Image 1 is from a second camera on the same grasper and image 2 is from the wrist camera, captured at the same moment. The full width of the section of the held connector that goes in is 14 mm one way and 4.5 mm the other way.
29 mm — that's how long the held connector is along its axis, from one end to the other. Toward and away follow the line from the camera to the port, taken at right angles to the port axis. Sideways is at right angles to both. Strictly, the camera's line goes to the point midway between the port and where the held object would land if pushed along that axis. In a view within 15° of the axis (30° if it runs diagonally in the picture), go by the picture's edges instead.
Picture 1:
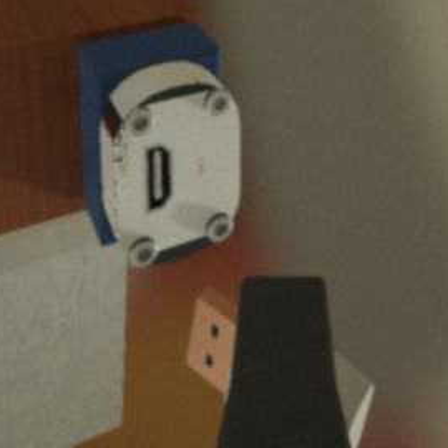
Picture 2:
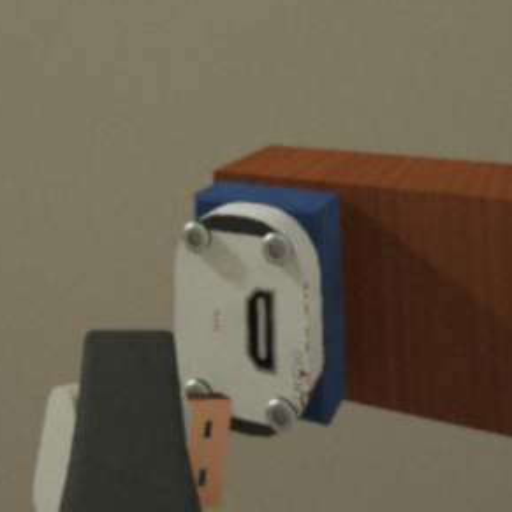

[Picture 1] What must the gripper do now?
Swing the held connector's tail end 23° left and 25° towards the camera, pivoting on its leading end. Twist it 2° counterclockwise, as seen from its tail end. Move the held connector 5.7 mm right and 4.4 mm away from the camera. Then slide it straight in.
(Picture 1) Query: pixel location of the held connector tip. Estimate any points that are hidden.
[199, 320]
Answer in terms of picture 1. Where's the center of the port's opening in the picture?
[159, 177]
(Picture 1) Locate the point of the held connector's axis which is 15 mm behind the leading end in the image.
[276, 377]
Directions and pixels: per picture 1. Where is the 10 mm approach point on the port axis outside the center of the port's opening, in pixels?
[174, 203]
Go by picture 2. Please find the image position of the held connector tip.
[218, 445]
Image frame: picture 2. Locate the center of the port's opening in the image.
[260, 329]
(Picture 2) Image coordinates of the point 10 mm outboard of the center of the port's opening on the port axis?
[244, 347]
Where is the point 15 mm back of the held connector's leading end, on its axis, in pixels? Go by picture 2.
[136, 449]
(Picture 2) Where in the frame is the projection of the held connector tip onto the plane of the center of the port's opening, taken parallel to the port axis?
[294, 345]
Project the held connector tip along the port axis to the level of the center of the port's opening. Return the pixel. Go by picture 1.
[127, 178]
